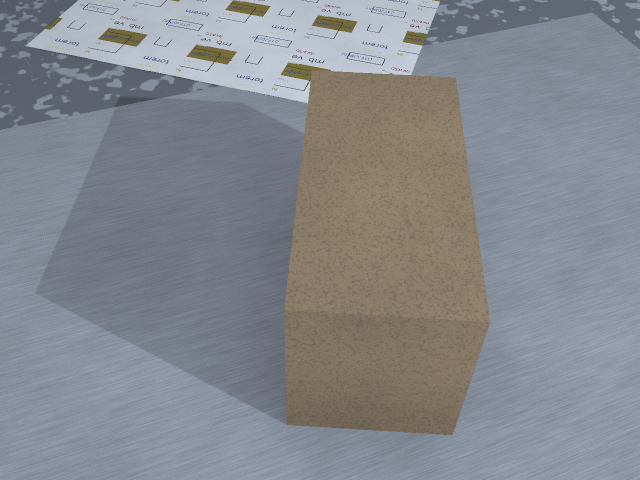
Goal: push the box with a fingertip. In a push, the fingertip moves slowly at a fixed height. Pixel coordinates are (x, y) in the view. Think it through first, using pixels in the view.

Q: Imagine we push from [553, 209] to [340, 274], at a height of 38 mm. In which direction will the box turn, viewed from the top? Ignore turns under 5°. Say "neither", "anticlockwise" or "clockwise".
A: Center of mass: [377, 239]
Looking along the push, its line passes 16 mm left of the center of mass.
Pushing on the left turns it clockwise.
Answer: clockwise
